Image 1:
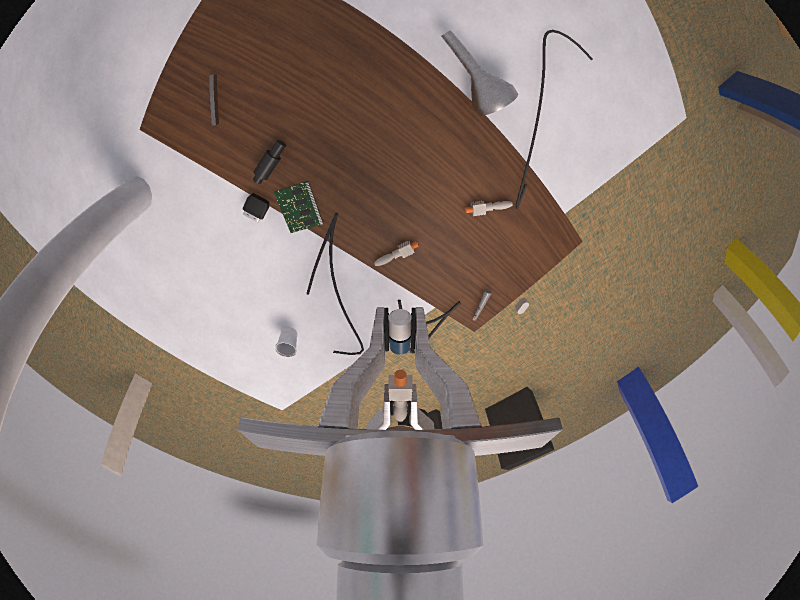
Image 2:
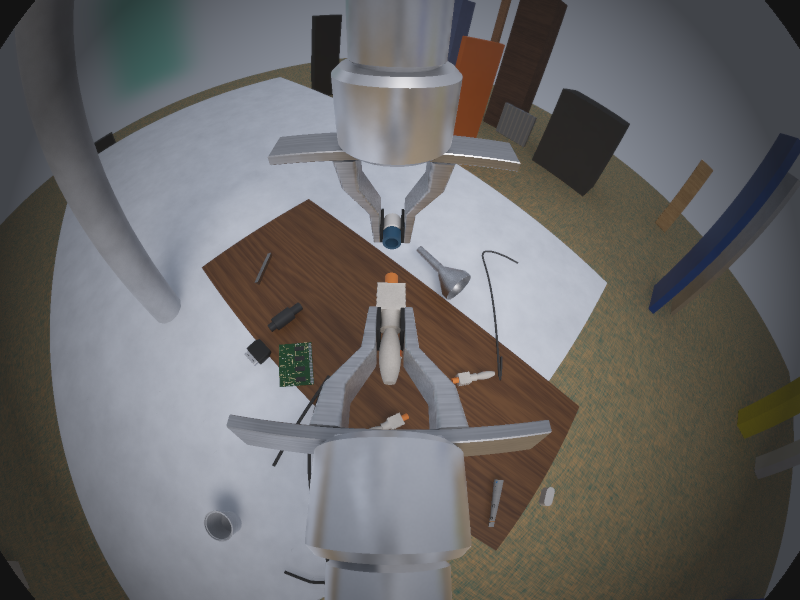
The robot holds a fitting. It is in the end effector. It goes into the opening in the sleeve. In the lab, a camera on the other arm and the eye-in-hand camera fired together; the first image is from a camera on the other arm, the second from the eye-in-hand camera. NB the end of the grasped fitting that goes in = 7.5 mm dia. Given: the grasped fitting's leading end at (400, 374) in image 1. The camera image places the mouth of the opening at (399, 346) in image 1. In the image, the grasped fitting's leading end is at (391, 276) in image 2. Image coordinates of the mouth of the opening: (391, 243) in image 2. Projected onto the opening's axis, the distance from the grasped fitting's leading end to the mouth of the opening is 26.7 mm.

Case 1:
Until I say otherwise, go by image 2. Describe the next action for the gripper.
It's lined up and straight, so slide it straight in.
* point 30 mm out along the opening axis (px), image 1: (399, 377)
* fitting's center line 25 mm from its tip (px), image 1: (400, 394)
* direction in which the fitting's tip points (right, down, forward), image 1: [0.00, -0.76, -0.65]
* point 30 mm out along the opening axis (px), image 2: (390, 281)
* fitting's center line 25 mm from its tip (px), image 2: (390, 314)
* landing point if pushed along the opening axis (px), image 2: (392, 243)
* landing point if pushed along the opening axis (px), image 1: (400, 346)
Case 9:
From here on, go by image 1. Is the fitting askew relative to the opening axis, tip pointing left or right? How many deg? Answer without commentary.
0 degrees
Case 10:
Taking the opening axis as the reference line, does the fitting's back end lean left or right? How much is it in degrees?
0 degrees
